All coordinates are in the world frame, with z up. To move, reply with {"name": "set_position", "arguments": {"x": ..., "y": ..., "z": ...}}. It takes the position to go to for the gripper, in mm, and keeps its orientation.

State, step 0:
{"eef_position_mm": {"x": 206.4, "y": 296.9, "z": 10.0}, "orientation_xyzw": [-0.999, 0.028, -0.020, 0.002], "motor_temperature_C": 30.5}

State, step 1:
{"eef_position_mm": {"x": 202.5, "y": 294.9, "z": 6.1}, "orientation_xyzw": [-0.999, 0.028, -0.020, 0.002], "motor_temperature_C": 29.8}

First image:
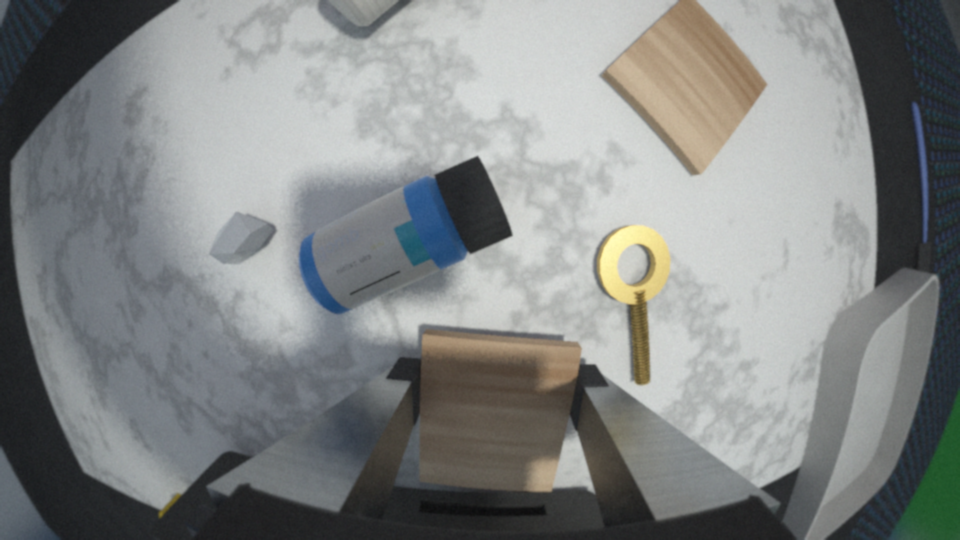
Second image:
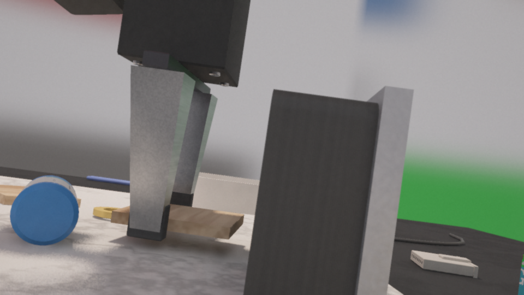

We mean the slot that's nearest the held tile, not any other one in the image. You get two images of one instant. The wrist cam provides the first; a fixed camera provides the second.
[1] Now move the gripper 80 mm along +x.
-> {"name": "set_position", "arguments": {"x": 282.5, "y": 294.9, "z": 6.1}}
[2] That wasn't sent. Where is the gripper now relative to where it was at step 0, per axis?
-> {"x": -3.9, "y": -2.0, "z": -3.9}
